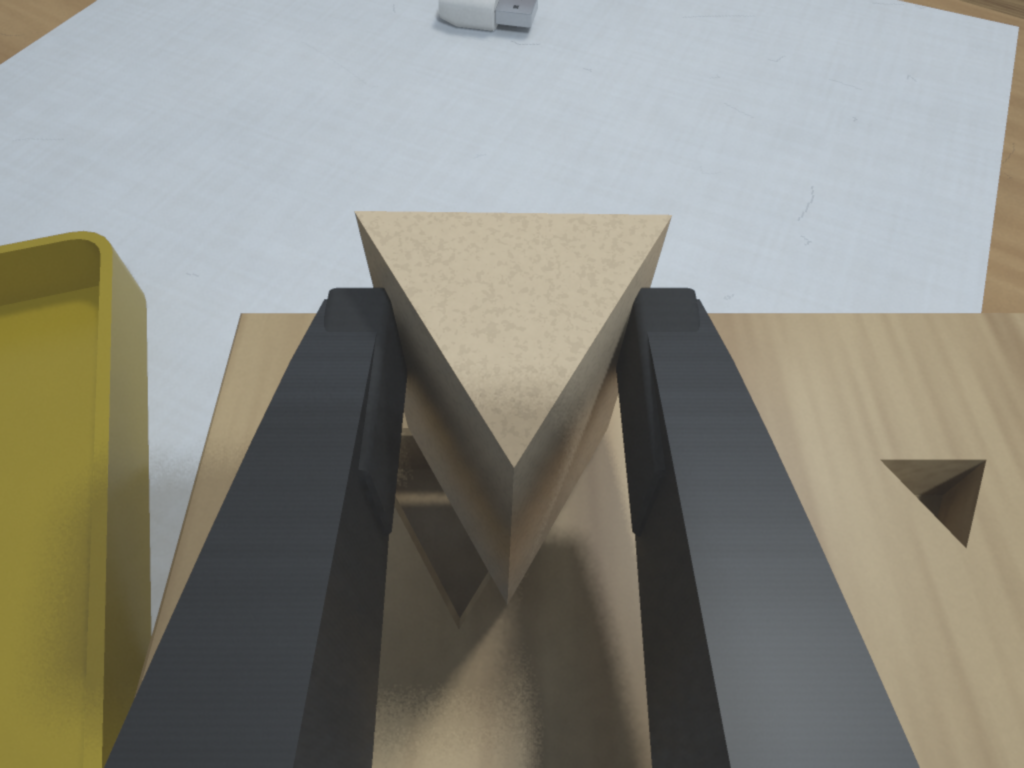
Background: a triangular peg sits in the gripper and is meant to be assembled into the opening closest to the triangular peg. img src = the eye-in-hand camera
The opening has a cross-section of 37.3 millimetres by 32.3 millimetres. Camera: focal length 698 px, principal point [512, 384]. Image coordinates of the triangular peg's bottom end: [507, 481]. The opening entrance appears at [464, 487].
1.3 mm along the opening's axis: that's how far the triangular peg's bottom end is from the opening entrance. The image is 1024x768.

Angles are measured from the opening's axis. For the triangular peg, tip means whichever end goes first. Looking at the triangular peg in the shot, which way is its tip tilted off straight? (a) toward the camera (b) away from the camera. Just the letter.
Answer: b
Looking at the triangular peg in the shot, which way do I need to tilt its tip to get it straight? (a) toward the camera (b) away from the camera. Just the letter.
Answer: a
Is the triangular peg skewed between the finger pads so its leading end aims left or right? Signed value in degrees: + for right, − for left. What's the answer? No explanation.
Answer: -1
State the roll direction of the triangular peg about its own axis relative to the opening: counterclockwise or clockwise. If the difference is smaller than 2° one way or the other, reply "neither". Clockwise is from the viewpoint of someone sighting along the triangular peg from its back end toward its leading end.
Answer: neither
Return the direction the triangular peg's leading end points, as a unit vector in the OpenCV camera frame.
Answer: [-0.02, 0.50, 0.86]
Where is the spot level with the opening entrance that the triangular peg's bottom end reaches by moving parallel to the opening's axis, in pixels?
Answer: [507, 484]
